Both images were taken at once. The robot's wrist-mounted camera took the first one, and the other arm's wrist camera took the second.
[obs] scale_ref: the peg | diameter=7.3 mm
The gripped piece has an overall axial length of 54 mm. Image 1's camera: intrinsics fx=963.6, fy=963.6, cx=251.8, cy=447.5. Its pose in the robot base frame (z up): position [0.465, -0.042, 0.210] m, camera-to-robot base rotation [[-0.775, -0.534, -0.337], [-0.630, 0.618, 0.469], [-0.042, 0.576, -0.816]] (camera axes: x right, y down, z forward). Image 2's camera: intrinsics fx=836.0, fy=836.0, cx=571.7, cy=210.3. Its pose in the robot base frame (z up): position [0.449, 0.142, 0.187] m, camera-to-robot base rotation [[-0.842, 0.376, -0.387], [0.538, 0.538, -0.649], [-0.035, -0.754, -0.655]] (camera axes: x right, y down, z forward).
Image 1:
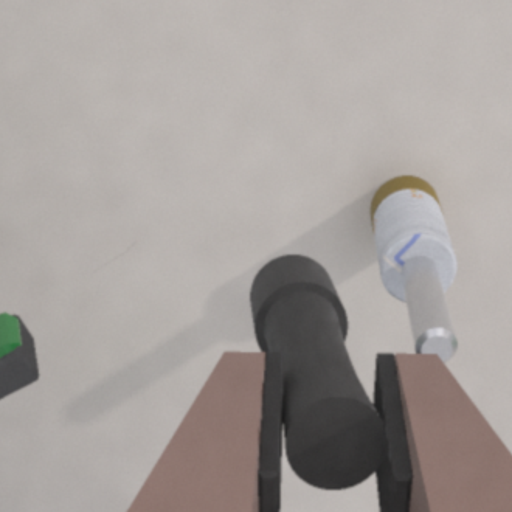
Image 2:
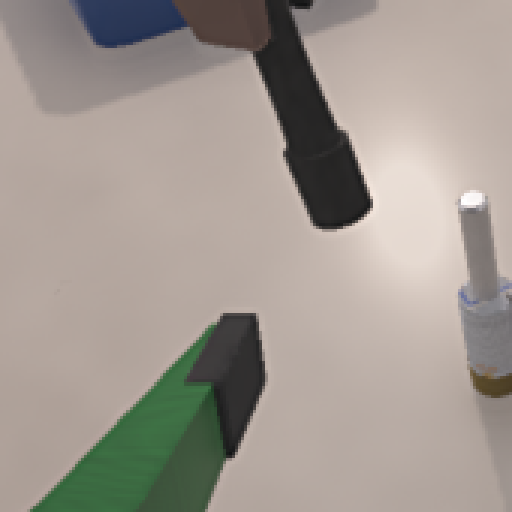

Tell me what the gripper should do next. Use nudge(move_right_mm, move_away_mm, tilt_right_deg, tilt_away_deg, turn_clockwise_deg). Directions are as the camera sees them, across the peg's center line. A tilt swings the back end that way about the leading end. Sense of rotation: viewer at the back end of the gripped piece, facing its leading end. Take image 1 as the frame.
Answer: nudge(21.8, 20.0, -7, 10, 0)
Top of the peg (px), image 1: [436, 349]
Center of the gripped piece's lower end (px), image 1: [291, 295]
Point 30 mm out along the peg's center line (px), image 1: [460, 451]
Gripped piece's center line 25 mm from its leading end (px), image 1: [307, 349]
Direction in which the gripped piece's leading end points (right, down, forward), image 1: [-0.04, -0.42, 0.91]
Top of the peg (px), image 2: [472, 198]
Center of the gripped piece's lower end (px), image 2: [343, 212]
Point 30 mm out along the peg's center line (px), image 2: [455, 87]
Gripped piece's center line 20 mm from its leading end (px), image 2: [308, 125]
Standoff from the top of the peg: 12.9 mm
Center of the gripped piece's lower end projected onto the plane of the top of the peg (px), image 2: [356, 258]
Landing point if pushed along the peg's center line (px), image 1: [292, 260]
